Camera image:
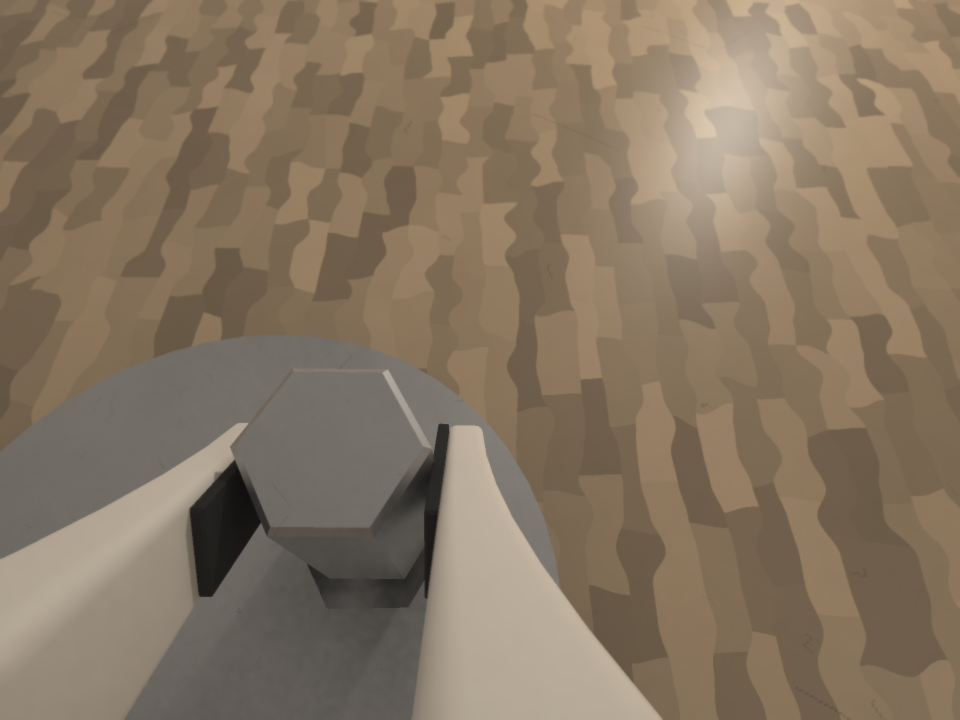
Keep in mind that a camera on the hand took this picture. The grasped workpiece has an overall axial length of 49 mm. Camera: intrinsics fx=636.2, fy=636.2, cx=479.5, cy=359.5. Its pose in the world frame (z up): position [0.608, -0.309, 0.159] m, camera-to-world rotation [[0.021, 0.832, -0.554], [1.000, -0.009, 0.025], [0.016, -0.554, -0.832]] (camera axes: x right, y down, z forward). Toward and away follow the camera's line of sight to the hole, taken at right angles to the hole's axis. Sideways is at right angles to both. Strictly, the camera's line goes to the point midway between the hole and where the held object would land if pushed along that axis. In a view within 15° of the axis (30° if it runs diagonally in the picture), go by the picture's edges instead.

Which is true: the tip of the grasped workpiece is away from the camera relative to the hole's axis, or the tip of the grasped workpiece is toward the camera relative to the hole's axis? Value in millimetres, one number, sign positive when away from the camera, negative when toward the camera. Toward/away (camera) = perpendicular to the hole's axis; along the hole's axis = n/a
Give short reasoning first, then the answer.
Tip at (373, 514), hole at (372, 539)
Gap along the axis ≈ 3.5 mm
Pushed straight in, it lands at (374, 520)
Its miss has a component of 16.6 px away from the camera
Scale that way ≈ 4.17 px/mm
Offset = 16.6 / 4.17 = 4.0 mm
Answer: 4.0
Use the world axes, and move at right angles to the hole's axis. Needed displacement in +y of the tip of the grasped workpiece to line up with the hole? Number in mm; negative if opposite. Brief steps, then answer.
Move right ≈ -1.9 mm, along [-0.39, 0.92, 0.00]
Move away from the camera ≈ -4.0 mm, along [-0.92, -0.39, 0.00]
y: -1.9 × 0.92 + -4.0 × -0.39 = -0.2 mm
Answer: -0.2
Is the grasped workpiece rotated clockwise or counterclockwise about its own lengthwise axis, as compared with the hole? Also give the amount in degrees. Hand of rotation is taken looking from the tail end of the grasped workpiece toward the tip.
2° clockwise
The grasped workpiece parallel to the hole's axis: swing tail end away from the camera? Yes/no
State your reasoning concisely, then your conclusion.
If it were straight, the grasped workpiece would be seen about 22° from end-on
It's seen about 15° from end-on
Its tail end leans 22 - 15 = 7° toward the camera, so its tip points away from the camera
Answer: yes
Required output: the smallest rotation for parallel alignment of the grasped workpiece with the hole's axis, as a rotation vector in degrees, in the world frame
[0, -7, 0]
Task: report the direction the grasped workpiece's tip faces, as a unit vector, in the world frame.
[-0.13, 0.01, -0.99]
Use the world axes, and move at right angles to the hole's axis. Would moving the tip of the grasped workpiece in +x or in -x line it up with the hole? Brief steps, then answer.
Move right ≈ -1.9 mm, along [-0.39, 0.92, 0.00]
Move away from the camera ≈ -4.0 mm, along [-0.92, -0.39, 0.00]
x: -1.9 × -0.39 + -4.0 × -0.92 = 4.4 mm
Answer: +x
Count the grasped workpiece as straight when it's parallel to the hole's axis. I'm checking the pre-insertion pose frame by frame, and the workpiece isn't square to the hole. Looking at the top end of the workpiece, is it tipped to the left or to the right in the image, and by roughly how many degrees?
To the left, about 3°
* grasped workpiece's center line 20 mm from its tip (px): (358, 492)
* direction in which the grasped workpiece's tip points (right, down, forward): [-0.01, 0.44, 0.90]
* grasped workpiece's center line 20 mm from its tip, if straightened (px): (360, 479)
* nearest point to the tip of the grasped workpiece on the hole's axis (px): (370, 533)
